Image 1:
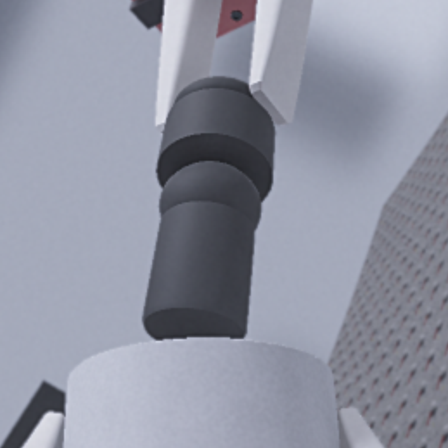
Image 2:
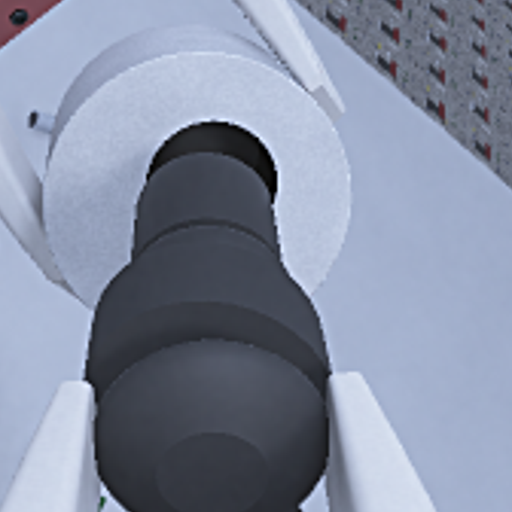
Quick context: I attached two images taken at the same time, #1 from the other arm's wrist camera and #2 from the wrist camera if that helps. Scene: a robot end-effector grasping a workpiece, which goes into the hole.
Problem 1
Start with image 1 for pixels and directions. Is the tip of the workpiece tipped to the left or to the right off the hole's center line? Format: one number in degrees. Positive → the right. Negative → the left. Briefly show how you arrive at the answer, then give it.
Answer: Tip at [193, 331]
50 mm back along its center line: [216, 159]
If it were straight, that would be at [190, 153]
The difference has a component of 25.7 px to the right
At about 3.82 px/mm, that's 25.7 / 3.82 = 6.7 mm
Its tail end leans asin(6.7 / 50) = 8° that way, so its tip points to the left
Final answer: -8
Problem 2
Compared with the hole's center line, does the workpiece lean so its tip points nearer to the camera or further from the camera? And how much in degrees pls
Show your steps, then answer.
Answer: Tip at [193, 331]
50 mm back along its center line: [216, 159]
If it were straight, that would be at [190, 153]
The difference has a component of 4.7 px further from the camera
At about 2.41 px/mm, that's 4.7 / 2.41 = 2.0 mm
Its tail end leans asin(2.0 / 50) = 2° that way, so its tip points nearer to the camera
Final answer: nearer, 2°
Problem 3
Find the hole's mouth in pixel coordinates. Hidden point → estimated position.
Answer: [180, 386]
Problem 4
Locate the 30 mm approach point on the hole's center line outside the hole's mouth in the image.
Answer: [180, 263]
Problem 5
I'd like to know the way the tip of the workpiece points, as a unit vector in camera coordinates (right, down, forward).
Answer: [-0.14, 0.79, -0.59]
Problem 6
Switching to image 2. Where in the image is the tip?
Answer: [204, 213]
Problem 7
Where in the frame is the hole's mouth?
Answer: [212, 185]
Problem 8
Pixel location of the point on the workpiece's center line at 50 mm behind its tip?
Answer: [209, 371]
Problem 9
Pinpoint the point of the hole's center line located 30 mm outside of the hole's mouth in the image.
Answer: [232, 239]
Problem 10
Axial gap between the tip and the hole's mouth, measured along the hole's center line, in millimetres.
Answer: 12.5 mm
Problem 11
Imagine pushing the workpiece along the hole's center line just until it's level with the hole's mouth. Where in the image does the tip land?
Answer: [197, 192]
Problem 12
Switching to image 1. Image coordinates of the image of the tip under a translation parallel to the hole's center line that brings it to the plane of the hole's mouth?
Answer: [194, 385]
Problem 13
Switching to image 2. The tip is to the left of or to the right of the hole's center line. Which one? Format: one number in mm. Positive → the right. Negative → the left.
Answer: -2.9
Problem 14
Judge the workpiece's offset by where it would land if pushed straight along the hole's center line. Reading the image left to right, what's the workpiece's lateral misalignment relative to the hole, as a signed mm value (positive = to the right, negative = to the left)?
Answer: -2.9 mm
